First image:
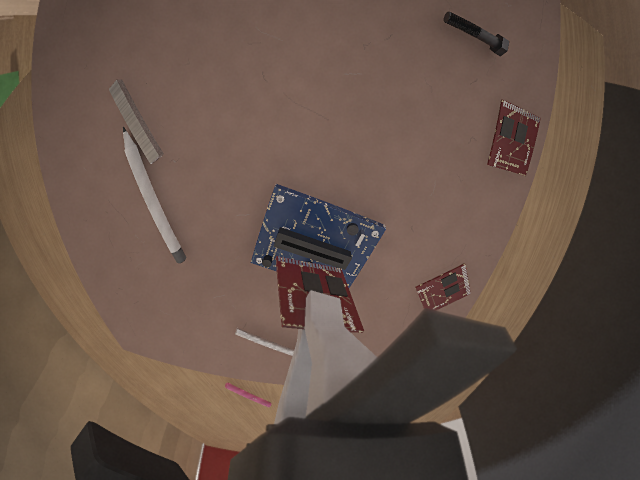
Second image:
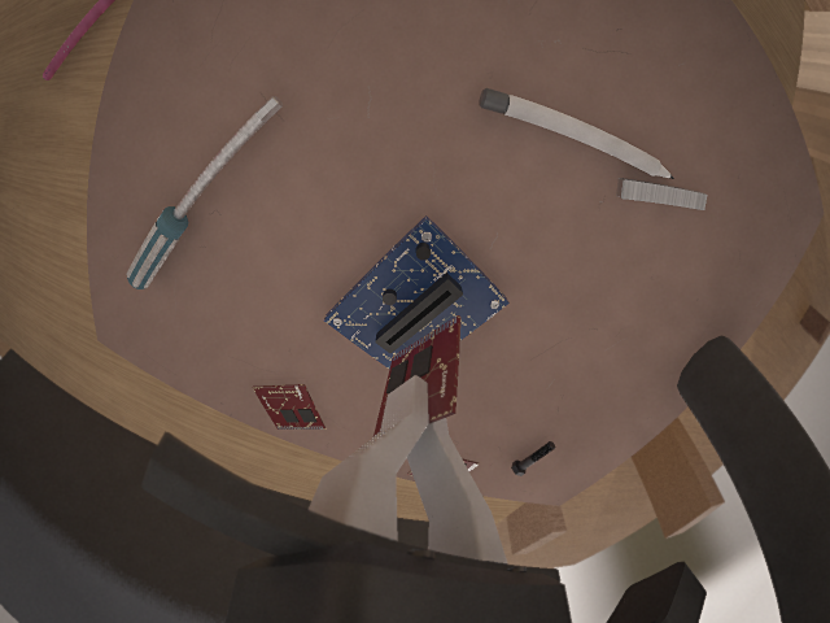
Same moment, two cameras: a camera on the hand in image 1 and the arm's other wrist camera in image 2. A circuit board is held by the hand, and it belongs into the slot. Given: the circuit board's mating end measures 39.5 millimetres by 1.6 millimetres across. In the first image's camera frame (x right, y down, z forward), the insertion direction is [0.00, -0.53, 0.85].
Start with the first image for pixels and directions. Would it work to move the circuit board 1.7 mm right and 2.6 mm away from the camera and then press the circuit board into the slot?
No. Swing the circuit board's tail end 11° left and 3° toward the camera, pivoting on its leading end. Then make that move, and push it straight in.
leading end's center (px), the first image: (309, 263)
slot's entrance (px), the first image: (313, 252)
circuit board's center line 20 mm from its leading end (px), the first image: (316, 289)
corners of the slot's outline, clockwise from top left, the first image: (282, 239), (344, 260), (342, 264), (281, 243)
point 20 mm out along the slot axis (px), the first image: (312, 273)
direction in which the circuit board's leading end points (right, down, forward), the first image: [-0.18, -0.58, 0.79]
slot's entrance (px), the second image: (417, 319)
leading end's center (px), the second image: (424, 337)
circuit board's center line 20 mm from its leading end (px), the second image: (418, 374)
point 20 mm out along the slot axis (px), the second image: (417, 345)
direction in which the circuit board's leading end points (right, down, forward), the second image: [0.14, -0.64, 0.76]
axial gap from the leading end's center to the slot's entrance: 14.9 mm
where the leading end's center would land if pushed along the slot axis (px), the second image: (423, 318)
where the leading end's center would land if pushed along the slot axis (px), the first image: (310, 248)
